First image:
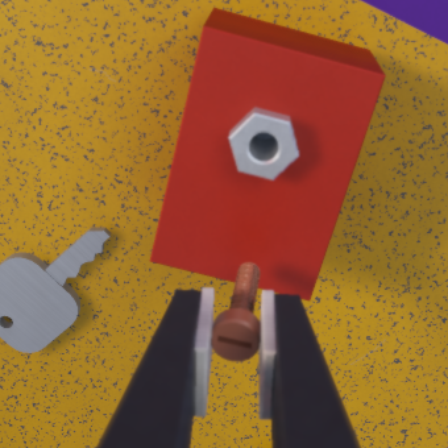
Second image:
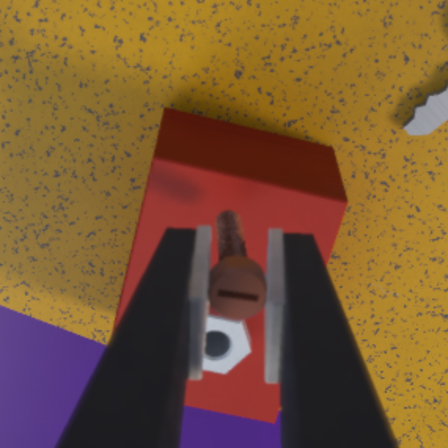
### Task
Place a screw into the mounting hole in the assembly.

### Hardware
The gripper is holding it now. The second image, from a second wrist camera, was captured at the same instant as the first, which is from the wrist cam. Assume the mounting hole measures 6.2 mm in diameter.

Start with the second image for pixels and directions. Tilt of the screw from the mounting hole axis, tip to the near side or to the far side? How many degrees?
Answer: 1.7° to the far side
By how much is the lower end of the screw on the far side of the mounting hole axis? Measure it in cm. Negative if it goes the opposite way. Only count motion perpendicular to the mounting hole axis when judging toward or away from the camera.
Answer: -2.79
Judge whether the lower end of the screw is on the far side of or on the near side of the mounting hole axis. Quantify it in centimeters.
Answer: 2.79 cm to the near side
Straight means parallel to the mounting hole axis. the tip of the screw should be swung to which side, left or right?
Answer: right
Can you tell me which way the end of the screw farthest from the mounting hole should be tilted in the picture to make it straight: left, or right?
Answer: Left
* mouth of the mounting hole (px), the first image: (263, 147)
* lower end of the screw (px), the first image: (249, 271)
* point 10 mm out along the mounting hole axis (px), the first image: (262, 163)
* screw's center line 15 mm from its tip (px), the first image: (242, 306)
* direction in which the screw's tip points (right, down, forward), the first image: [0.10, -0.44, 0.89]
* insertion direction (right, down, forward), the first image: [0.04, -0.42, 0.91]
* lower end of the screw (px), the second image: (228, 221)
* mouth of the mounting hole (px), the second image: (214, 345)
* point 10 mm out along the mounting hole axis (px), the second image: (213, 375)
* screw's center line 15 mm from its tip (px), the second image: (233, 258)
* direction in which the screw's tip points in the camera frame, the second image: [-0.07, -0.37, 0.93]
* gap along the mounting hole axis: 0.12 cm
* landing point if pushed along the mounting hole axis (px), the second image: (228, 218)
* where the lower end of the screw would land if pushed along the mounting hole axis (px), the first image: (249, 269)
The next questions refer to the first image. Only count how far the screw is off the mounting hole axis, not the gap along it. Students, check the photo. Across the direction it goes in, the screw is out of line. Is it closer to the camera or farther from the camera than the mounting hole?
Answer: Farther
